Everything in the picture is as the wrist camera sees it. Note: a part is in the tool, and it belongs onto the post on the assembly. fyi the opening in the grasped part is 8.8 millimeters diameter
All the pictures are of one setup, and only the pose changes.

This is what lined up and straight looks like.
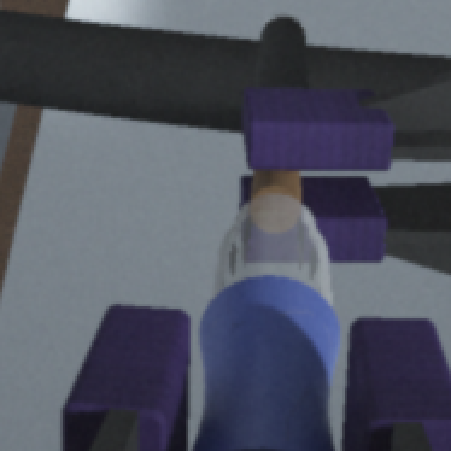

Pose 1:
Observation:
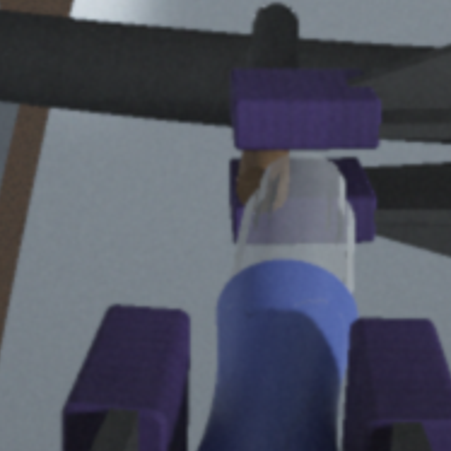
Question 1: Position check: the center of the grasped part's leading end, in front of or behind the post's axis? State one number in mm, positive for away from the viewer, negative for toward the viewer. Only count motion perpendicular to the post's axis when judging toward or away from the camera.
-3.6
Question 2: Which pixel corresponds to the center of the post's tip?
[262, 189]
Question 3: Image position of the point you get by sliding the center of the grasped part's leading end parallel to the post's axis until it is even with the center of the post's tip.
[302, 169]
